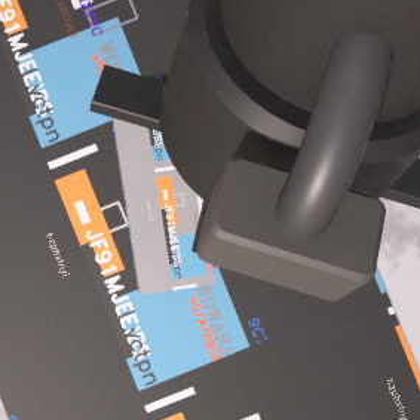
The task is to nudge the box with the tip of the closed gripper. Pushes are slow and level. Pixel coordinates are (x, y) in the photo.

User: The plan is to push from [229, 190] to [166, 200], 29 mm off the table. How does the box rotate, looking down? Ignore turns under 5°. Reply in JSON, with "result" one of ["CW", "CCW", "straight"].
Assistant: {"result": "straight"}
